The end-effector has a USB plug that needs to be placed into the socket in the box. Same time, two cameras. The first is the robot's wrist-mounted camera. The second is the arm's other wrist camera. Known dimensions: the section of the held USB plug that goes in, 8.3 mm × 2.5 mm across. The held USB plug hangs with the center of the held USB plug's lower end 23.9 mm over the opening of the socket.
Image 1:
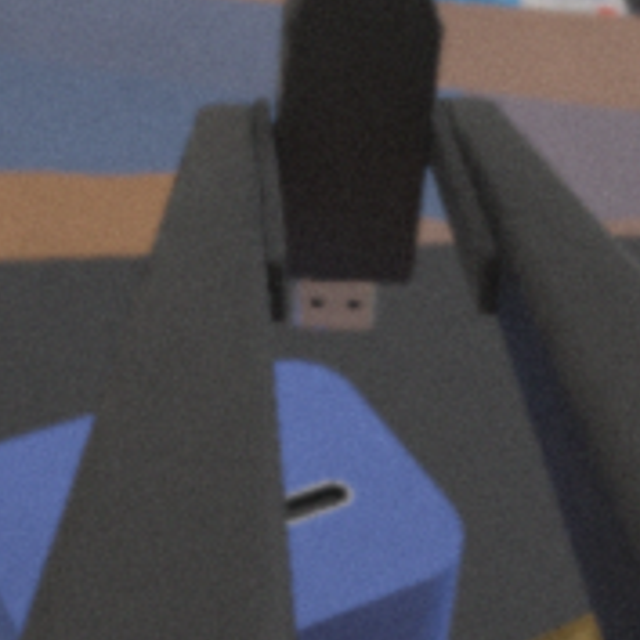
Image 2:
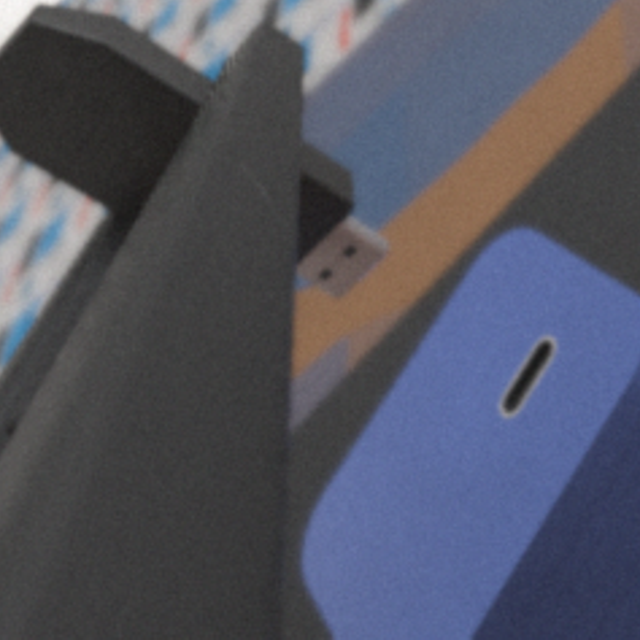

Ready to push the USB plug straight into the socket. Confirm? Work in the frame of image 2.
Not yet. Twist the USB plug 26 degrees counterclockwise, as seen from its back end. Then slide it straight in.

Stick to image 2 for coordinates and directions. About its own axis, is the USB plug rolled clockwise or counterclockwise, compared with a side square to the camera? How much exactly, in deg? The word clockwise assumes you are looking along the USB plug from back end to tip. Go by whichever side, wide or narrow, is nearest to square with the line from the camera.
32 degrees clockwise
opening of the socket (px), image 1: (311, 502)
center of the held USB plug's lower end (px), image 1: (332, 322)
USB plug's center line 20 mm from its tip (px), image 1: (349, 154)
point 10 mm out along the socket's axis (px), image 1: (318, 429)
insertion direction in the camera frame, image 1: [-0.08, 0.91, 0.42]
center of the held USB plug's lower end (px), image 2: (362, 270)
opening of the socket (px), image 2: (528, 376)
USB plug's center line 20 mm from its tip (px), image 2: (200, 169)
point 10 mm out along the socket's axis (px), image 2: (461, 334)
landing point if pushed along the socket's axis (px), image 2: (529, 375)
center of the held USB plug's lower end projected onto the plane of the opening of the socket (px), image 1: (312, 502)
